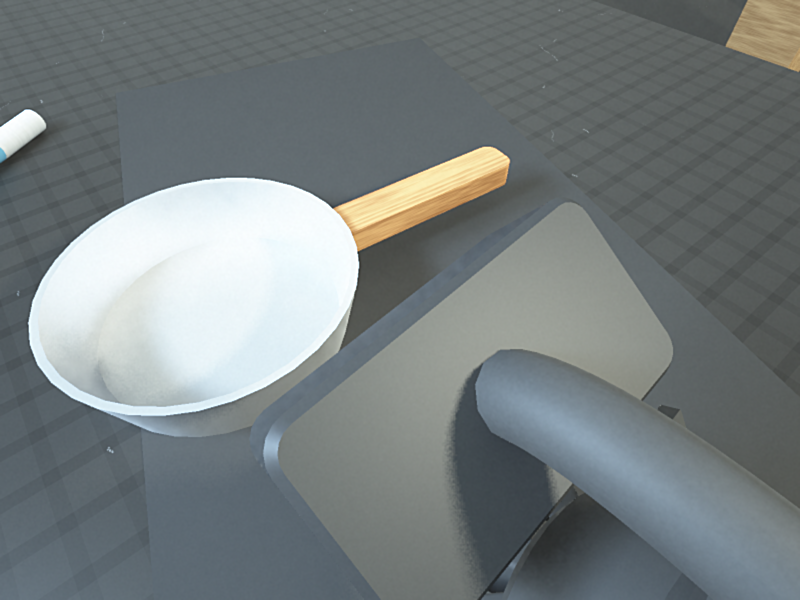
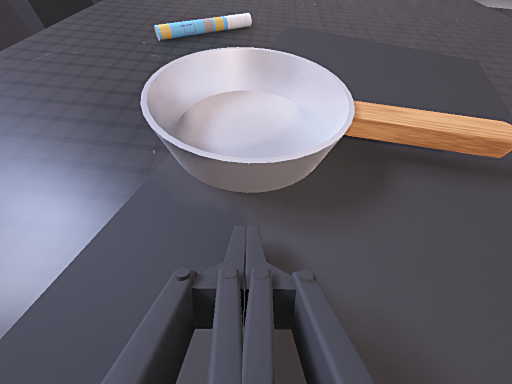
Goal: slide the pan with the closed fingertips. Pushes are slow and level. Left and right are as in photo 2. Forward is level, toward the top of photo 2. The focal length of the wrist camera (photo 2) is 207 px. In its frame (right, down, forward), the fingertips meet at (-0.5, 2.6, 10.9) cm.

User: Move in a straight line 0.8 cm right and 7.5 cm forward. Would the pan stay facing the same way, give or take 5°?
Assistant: Yes.

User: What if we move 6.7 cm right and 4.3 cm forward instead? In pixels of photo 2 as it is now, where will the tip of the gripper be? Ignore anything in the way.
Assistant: (348, 181)
